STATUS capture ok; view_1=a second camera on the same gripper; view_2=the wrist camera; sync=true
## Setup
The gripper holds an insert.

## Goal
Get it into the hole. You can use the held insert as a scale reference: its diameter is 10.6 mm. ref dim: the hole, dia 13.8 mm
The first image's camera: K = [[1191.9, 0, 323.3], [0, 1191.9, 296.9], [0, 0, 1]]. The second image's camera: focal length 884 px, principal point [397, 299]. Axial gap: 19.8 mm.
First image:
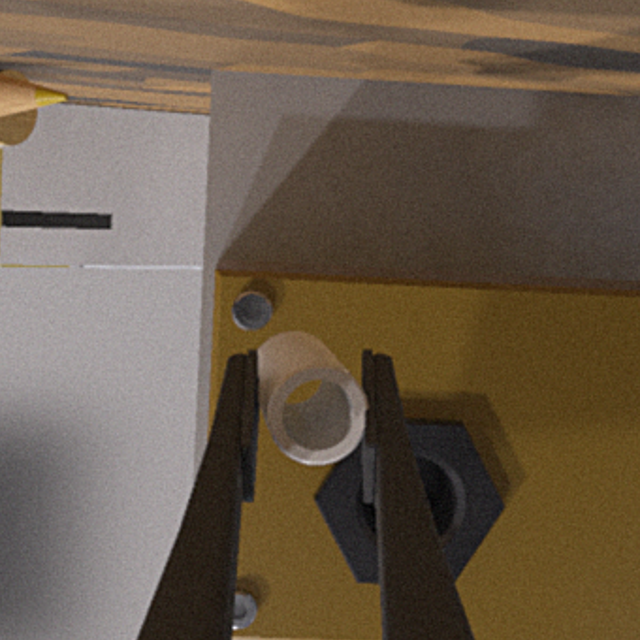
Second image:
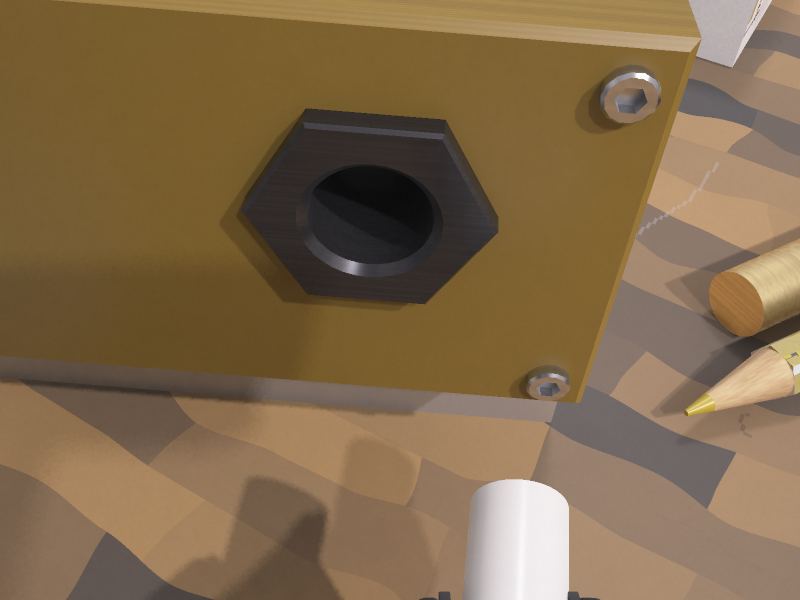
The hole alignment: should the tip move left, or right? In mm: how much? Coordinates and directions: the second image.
17 mm left

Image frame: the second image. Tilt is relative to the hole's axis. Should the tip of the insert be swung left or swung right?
It should be swung left.

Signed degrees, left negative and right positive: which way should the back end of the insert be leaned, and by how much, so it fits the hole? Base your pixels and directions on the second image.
+4°

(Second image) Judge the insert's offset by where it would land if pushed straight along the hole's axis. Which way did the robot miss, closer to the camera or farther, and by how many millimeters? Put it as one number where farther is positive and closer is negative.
+23 mm

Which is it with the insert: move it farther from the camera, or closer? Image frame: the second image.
Move it closer to the camera, 23 mm.
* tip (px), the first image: [292, 373]
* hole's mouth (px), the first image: [410, 504]
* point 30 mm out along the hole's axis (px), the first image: [444, 575]
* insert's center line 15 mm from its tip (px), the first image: [307, 397]
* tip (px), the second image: [519, 507]
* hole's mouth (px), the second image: [369, 224]
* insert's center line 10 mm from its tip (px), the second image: [515, 593]
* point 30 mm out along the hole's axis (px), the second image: [340, 459]
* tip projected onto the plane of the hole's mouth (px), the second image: [513, 367]
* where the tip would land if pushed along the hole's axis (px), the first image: [288, 349]

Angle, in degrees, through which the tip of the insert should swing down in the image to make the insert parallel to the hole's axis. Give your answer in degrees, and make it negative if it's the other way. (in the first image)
0
